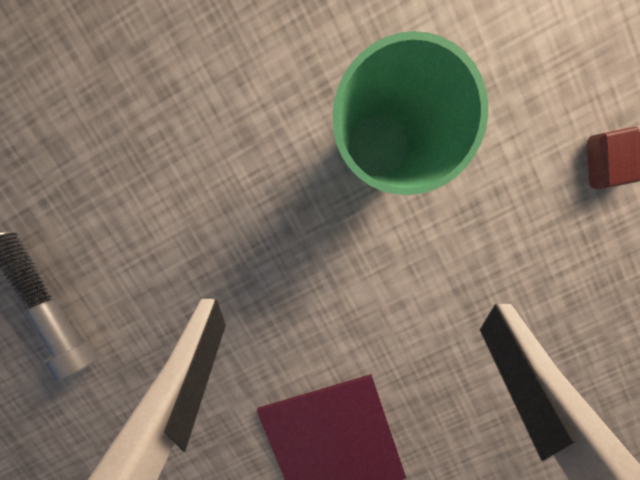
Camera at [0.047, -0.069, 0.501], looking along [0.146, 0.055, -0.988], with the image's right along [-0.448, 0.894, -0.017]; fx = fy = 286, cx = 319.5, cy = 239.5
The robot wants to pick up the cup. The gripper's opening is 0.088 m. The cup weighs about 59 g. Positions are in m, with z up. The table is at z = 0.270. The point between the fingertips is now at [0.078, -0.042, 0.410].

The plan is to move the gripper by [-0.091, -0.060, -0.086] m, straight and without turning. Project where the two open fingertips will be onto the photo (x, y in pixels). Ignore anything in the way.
[243, 73] and [397, 74]

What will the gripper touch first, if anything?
The cup

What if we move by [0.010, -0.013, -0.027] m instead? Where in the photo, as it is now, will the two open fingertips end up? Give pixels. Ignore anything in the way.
[207, 293] and [412, 297]

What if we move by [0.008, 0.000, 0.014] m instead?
[193, 356] and [498, 362]

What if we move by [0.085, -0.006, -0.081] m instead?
[206, 367] and [340, 370]

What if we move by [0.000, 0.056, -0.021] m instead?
[360, 349] and [572, 353]

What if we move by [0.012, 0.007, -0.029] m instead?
[248, 316] and [447, 319]

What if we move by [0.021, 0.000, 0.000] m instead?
[197, 364] and [453, 369]

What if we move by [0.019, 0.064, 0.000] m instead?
[364, 433] and [614, 439]

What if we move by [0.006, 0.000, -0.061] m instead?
[257, 276] and [417, 279]
